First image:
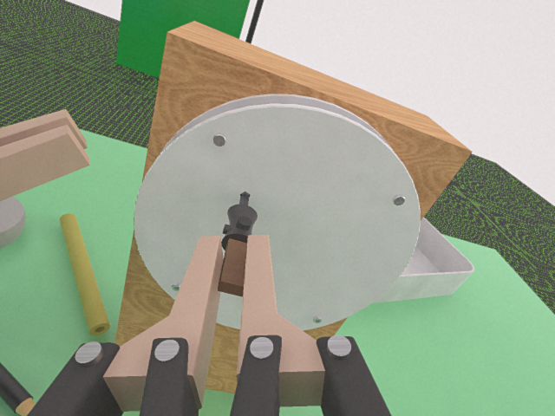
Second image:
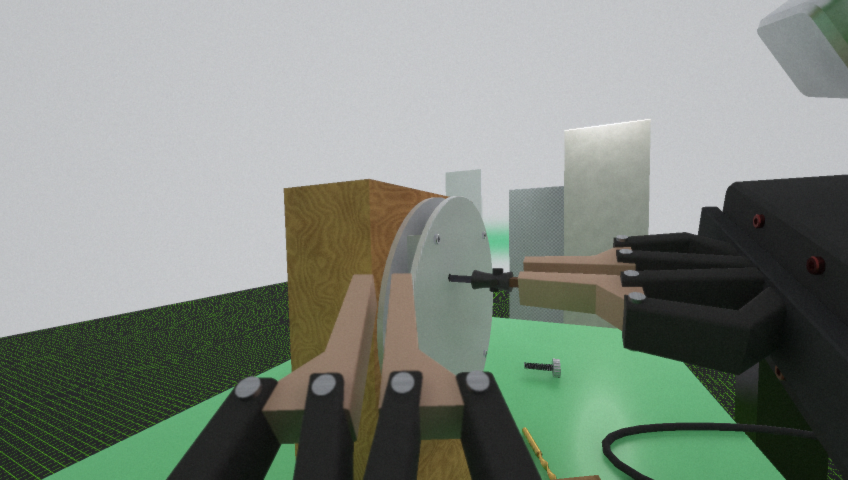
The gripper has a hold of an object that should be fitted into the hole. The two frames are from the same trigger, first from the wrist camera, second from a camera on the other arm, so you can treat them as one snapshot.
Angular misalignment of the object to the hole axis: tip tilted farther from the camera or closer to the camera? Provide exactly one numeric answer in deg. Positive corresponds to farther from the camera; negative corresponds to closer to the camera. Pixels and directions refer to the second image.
0
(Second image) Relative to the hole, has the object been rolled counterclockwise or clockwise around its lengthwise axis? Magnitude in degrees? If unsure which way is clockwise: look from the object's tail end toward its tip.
Unclear from this view: probably between 23° clockwise and 8° counterclockwise. I'd look again from closer, or from another side.
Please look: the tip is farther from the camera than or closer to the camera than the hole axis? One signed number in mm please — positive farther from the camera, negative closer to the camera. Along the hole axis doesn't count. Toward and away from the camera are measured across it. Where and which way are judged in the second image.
0
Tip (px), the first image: [244, 196]
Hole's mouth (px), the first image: [245, 195]
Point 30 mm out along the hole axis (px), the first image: [239, 244]
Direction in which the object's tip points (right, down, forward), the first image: [-0.01, -0.56, 0.83]
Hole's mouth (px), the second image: [449, 277]
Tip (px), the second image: [449, 278]
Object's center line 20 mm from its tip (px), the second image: [489, 280]
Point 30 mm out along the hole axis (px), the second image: [510, 280]
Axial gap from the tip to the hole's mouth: 0 mm
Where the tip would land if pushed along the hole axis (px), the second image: [449, 278]
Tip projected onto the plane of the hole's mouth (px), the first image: [244, 196]
